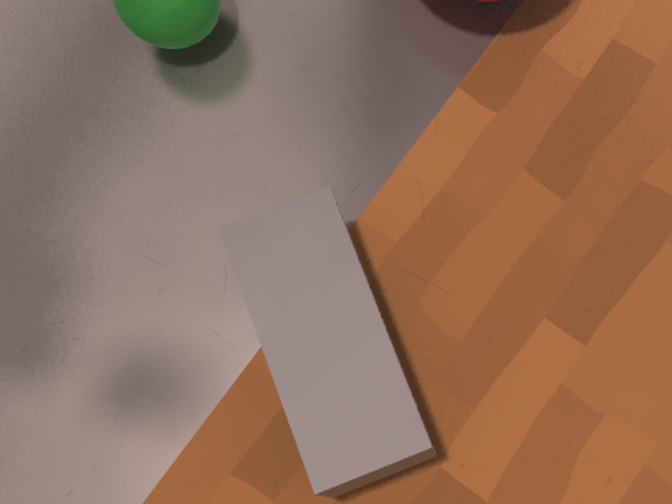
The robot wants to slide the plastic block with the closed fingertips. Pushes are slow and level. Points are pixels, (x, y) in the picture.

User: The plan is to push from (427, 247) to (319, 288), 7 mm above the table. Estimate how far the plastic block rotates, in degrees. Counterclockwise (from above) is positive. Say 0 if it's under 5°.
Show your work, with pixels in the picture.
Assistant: In the picture, it goes mostly left.
The center of mass is at (331, 345). Projected to the push's height, it's at (336, 352).
The push's line passes above the center of mass.
Pushing left, above the center of mass, turns it counterclockwise.
Answer: 26
